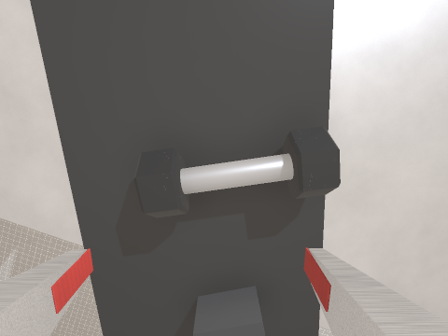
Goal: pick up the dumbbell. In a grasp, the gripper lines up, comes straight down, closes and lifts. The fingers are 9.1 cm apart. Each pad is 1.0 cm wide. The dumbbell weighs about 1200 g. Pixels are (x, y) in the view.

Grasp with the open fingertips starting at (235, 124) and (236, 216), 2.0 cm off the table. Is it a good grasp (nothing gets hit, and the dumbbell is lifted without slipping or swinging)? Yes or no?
Yes
